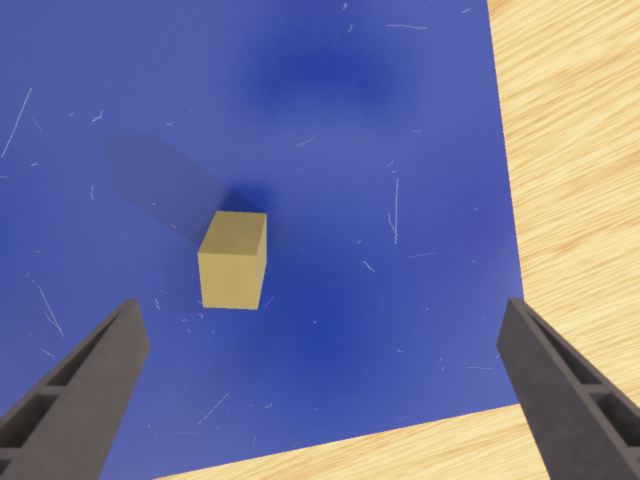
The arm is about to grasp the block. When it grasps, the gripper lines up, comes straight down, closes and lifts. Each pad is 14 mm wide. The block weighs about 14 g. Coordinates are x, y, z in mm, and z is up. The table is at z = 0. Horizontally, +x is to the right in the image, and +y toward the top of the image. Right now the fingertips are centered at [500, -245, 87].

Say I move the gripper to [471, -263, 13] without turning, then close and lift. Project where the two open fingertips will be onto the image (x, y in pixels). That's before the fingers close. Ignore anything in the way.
[145, 229] and [348, 228]

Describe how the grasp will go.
It's held firmly, and lifts cleanly.
